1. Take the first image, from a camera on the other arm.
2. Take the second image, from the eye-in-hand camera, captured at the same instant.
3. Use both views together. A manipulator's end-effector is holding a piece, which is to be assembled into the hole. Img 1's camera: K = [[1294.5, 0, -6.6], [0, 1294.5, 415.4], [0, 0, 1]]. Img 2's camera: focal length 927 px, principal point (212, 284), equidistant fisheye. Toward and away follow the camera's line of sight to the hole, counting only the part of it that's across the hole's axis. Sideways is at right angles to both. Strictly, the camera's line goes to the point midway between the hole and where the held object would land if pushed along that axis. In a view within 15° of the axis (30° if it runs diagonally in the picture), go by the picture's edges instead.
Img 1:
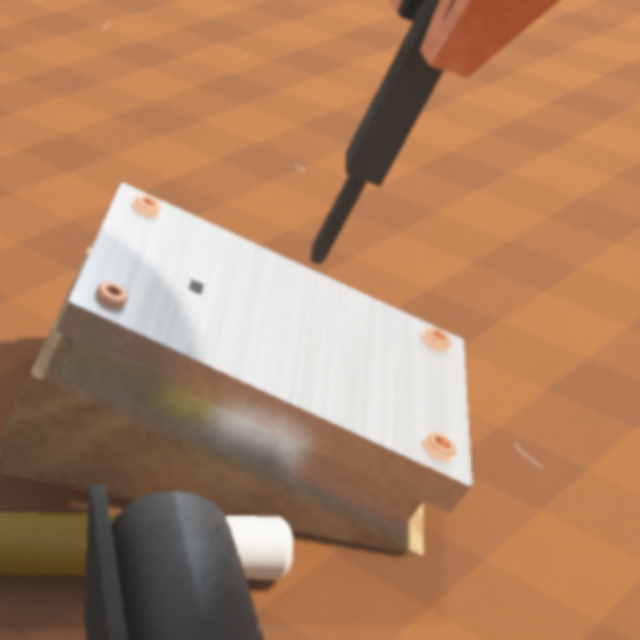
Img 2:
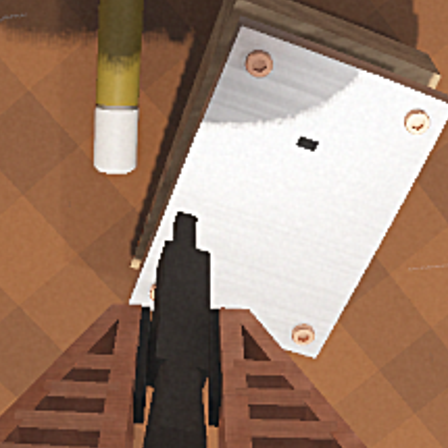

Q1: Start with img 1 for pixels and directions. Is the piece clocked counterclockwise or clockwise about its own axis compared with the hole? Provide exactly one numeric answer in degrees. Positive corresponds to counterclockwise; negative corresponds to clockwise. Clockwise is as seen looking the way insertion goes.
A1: 2

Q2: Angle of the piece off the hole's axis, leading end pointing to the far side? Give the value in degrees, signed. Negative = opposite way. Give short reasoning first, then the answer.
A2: If it were straight, the piece would be seen about 65° from end-on
It's seen about 64° from end-on
Its tail end leans 65 - 64 = 1° to the near side, so its leading end points to the far side
Answer: 1

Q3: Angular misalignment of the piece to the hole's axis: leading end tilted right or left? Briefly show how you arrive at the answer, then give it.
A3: Leading end at (314, 258)
20 mm back along its center line: (382, 132)
If it were straight, that would be at (389, 134)
The difference has a component of 7.6 px left
At about 7.92 px/mm, that's 7.6 / 7.92 = 1.0 mm
Its tail end leans asin(1.0 / 20) = 3° that way, so its leading end points right
Answer: Right

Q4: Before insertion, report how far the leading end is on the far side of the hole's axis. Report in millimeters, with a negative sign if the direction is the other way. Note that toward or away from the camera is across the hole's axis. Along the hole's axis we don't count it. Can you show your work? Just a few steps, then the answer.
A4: Img 1: leading end at (314, 258), hole at (196, 286)
Img 2: leading end at (185, 215), hole at (307, 143)
Let g be the gap along the axis, d the offset away from img 1's camera, and s the offset to the right in img 1
s ≈ 13.1 mm
In img 1 it looks 10.8 mm out along the axis: 0.88 g + 0.47 d - 0.02 s = 10.8
In img 2 it looks -22.6 mm across the axis (right is positive): 0.74 d - 0.67 s = -22.6
Solving: g = 22.5 mm, d = -18.7 mm
Answer: -18.7
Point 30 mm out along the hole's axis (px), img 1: (283, 125)
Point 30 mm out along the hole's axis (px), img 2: (324, 225)
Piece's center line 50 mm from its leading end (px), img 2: (176, 401)
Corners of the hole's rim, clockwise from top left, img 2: (299, 134), (319, 141), (314, 152), (294, 145)
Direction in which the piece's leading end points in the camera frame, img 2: [0.00, -0.53, 0.85]
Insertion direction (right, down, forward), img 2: [0.00, -0.57, 0.82]
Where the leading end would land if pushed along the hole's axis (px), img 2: (188, 156)
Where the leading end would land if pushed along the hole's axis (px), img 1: (242, 380)

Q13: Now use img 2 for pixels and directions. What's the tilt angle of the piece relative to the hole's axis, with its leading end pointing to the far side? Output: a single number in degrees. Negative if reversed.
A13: 3
